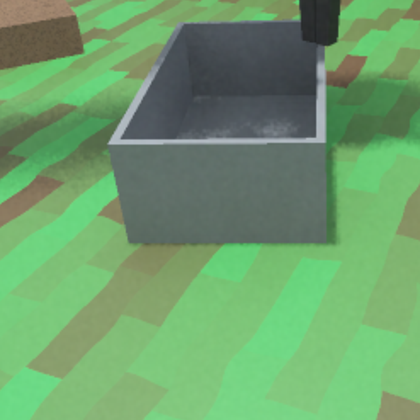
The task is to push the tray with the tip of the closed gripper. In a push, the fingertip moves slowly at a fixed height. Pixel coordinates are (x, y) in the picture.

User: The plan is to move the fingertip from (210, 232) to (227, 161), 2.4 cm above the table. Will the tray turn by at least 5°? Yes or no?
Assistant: No
